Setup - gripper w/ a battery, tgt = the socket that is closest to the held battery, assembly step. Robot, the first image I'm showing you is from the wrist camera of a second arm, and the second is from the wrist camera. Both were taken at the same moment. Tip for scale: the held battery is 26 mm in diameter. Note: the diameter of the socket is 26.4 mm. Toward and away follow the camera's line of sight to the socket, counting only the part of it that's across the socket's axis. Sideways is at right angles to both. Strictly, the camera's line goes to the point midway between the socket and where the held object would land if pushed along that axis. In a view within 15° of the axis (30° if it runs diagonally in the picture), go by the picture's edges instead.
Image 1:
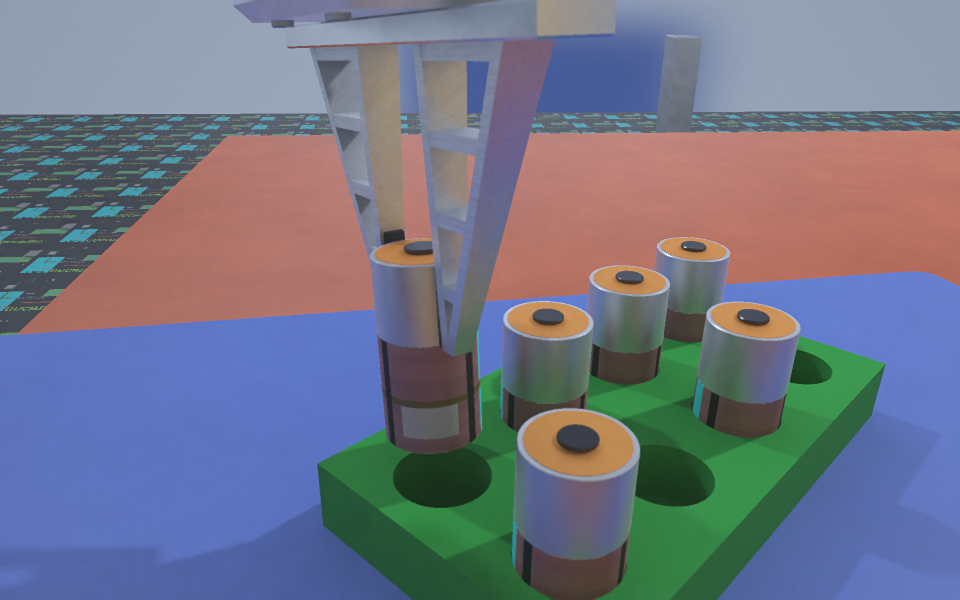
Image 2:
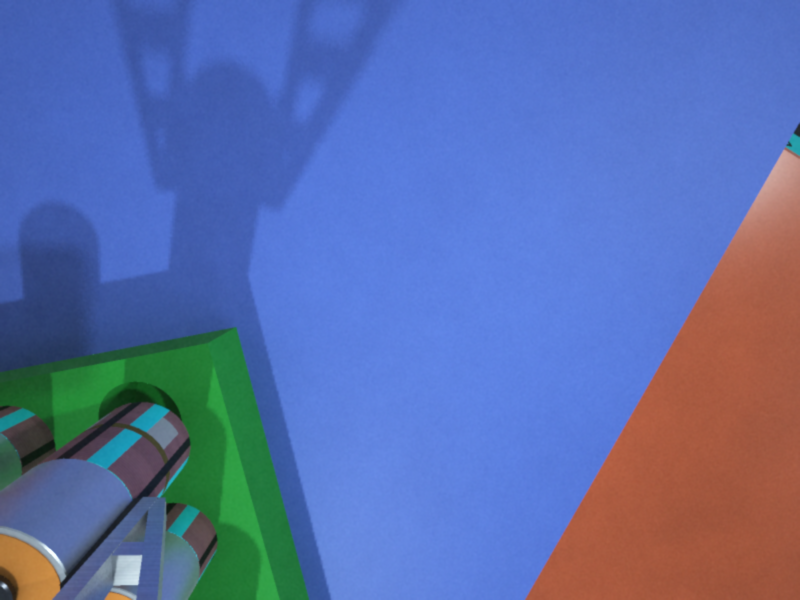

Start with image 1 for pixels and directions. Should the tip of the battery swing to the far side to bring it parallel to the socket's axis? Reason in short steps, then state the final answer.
If it were straight, the battery would be seen about 56° from end-on
It's seen about 60° from end-on
Its tail end leans 60 - 56 = 4° to the far side, so its tip points to the near side
Answer: Yes
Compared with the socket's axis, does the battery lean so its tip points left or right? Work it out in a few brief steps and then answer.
Tip at [434, 428]
50 mm back along its center line: [422, 250]
If it were straight, that would be at [431, 255]
The difference has a component of 9.1 px left
At about 4.11 px/mm, that's 9.1 / 4.11 = 2.2 mm
Its tail end leans asin(2.2 / 50) = 3° that way, so its tip points right
Answer: Right
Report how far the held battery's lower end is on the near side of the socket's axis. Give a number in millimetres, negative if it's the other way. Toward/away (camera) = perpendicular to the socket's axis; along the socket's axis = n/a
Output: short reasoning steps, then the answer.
Image 1: tip at [434, 428], socket at [442, 474]
Image 2: tip at [144, 443], socket at [140, 421]
Let g be the gap along the axis, d the offset away from image 1's camera, and s the offset to the right in image 1
s ≈ -2.1 mm
In image 1 it looks 12.0 mm out along the axis: 0.79 g + 0.61 d = 12.0
In image 2 it looks 5.9 mm across the axis (down is positive): 0.92 d + 0.39 s = 5.9
Solving: g = 9.6 mm, d = 7.3 mm
Answer: -7.3
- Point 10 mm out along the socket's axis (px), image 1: [442, 443]
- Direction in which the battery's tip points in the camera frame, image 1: [0.04, 0.94, 0.34]
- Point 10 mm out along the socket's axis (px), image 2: [118, 437]
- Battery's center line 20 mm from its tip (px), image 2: [100, 485]
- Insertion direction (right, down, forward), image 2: [0.01, -0.17, 0.99]
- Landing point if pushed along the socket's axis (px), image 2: [163, 427]
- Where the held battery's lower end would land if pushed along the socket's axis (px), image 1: [434, 458]
